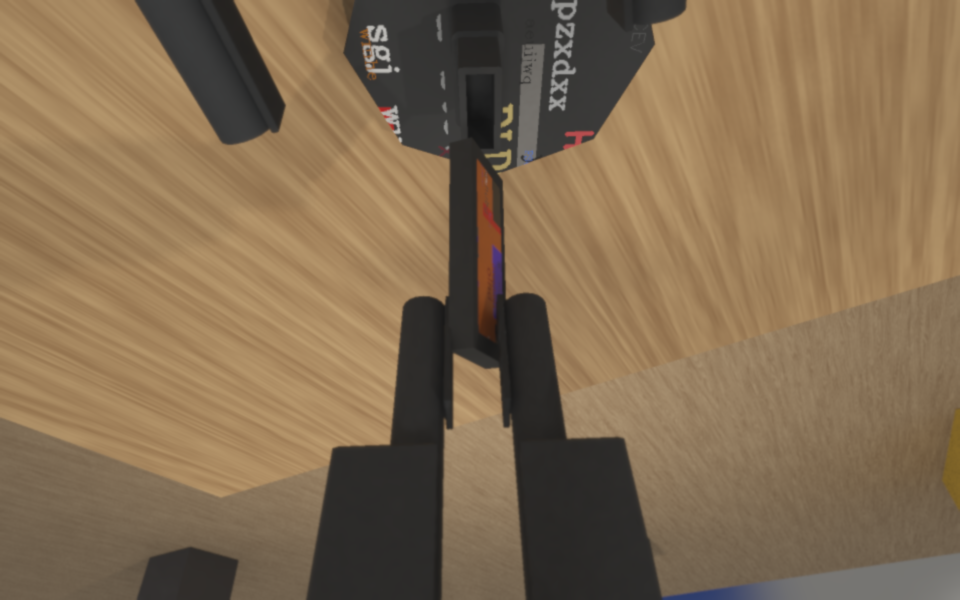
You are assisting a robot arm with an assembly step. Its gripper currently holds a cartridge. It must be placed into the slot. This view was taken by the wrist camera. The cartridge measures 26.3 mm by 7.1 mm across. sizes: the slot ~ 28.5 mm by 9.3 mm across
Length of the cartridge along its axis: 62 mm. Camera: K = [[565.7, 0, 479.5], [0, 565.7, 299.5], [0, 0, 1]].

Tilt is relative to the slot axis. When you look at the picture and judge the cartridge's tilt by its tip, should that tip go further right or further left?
The tip should go further left.
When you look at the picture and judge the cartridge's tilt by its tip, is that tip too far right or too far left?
The tip is too far right.
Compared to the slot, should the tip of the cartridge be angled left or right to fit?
Left.
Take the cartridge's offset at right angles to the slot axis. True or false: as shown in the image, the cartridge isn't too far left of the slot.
False
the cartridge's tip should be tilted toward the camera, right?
no
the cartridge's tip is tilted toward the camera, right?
yes
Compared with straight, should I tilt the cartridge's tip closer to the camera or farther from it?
Farther from the camera.
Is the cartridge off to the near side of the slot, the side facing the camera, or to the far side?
far
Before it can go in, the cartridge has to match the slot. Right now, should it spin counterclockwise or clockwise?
clockwise
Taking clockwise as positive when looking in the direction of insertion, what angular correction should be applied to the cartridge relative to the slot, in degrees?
21.9°
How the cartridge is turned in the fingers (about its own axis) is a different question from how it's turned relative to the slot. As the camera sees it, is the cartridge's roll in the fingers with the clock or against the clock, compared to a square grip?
against the clock
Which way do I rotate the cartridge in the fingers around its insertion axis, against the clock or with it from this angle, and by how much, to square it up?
With the clock, 22.1°
